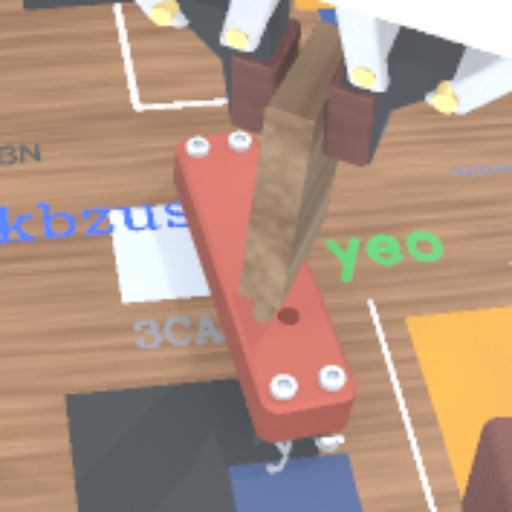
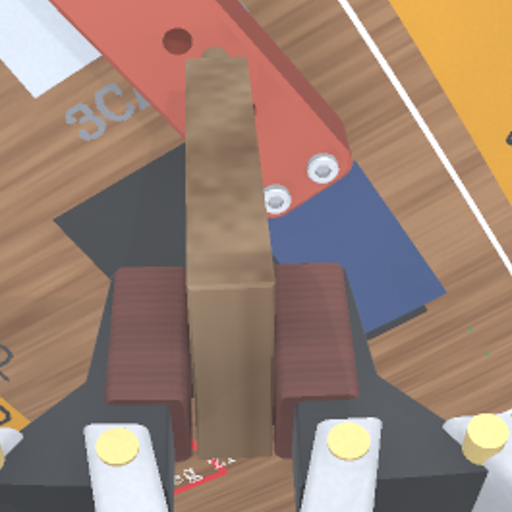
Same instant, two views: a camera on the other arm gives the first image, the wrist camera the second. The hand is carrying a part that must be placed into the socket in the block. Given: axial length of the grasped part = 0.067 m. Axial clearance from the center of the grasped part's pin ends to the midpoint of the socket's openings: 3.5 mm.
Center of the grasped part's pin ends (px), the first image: (277, 288)
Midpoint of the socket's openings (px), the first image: (277, 286)
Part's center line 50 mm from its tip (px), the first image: (306, 130)
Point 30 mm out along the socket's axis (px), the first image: (291, 198)
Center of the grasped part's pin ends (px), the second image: (216, 103)
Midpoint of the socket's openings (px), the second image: (210, 76)
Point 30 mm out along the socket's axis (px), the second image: (212, 172)
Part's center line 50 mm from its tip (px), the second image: (227, 290)
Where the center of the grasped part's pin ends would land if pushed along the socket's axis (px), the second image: (216, 93)
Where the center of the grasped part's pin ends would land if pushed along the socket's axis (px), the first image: (275, 298)
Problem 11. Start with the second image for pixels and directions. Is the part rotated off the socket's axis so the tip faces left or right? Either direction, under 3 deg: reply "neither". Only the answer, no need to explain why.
neither
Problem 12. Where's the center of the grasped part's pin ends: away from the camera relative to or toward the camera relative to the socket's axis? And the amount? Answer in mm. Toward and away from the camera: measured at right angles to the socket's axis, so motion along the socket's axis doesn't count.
Away, 3 mm
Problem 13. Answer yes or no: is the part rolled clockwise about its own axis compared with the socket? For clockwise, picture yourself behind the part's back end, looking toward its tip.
Yes
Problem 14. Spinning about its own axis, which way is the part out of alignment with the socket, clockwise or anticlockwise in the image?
It's out clockwise.
